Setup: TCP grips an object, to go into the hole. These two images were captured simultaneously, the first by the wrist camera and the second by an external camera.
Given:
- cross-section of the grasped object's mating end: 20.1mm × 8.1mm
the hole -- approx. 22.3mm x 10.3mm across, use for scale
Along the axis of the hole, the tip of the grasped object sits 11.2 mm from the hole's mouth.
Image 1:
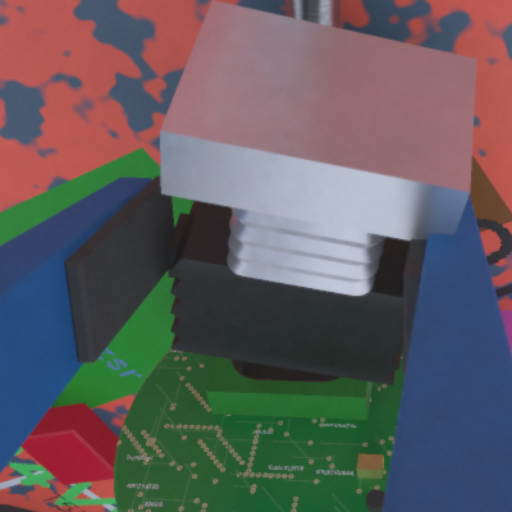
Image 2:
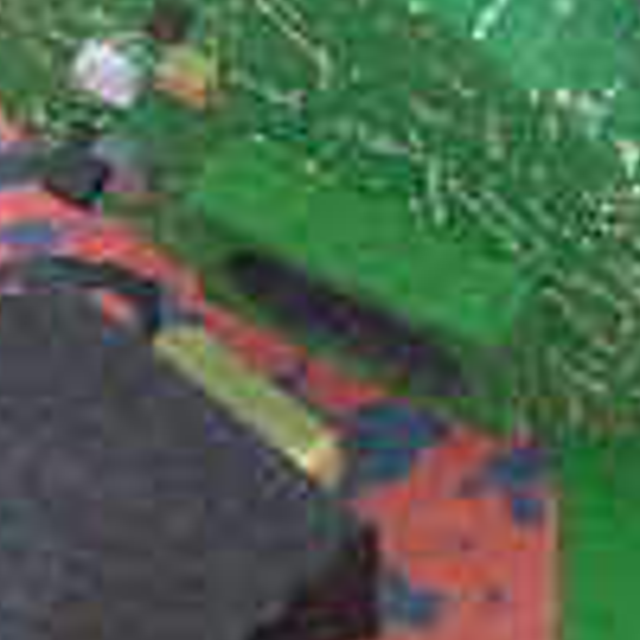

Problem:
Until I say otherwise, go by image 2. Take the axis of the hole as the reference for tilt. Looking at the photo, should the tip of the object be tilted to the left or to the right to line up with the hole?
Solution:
To the left.
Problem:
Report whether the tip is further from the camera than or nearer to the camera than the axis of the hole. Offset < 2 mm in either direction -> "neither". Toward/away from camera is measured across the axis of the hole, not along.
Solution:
Nearer
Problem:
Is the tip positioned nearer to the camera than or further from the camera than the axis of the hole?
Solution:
Nearer
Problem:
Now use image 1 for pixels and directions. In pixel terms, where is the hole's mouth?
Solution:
[293, 355]
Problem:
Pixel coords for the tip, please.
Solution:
[290, 340]
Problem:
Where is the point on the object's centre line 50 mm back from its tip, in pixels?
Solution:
[323, 153]
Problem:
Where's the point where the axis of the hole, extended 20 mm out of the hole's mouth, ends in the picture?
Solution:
[282, 287]
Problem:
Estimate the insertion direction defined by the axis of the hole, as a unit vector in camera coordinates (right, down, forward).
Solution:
[-0.02, 0.73, 0.68]
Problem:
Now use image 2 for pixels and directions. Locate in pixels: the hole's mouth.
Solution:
[345, 325]
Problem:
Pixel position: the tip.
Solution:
[260, 397]
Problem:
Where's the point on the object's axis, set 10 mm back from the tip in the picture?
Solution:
[178, 475]
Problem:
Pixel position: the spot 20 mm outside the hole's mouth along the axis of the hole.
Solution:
[226, 514]
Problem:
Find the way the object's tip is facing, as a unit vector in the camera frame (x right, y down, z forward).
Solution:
[0.65, -0.60, 0.46]
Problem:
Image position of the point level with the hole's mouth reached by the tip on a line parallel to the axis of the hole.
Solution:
[327, 291]
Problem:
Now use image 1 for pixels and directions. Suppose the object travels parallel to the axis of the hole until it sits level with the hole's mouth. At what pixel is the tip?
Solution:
[296, 376]
